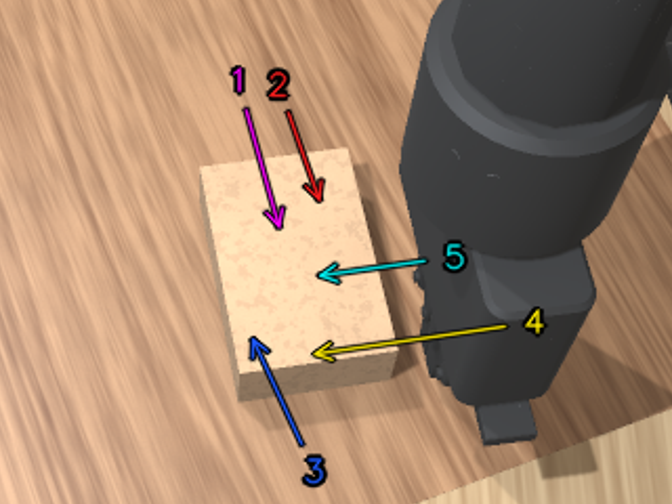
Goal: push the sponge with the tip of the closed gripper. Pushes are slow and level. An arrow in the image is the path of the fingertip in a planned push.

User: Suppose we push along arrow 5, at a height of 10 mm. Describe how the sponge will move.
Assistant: It slides along with almost no turn.
